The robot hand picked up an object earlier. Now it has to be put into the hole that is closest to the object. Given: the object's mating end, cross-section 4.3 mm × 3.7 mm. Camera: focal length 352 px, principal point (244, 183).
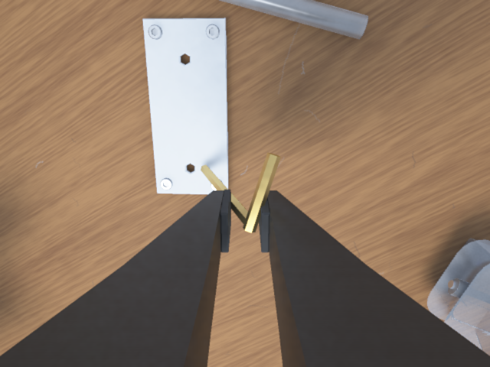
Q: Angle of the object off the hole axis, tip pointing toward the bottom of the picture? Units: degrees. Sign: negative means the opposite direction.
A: -1
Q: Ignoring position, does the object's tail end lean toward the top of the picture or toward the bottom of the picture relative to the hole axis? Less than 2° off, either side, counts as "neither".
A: neither
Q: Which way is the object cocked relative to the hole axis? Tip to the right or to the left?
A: Left
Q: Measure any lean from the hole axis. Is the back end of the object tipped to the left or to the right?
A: right
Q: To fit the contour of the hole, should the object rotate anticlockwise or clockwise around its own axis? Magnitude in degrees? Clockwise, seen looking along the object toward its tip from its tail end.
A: Can't tell exactly from this view: probably between 9° anticlockwise and 37° anticlockwise. A closer look or another angle would help.
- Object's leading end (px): (204, 168)
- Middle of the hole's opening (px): (190, 168)
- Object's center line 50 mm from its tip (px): (235, 205)
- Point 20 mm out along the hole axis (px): (180, 180)
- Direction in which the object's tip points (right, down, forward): [-0.33, -0.30, 0.90]
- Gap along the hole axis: 2.3 mm
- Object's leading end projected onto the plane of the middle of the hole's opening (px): (205, 167)
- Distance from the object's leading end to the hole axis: 7.5 mm
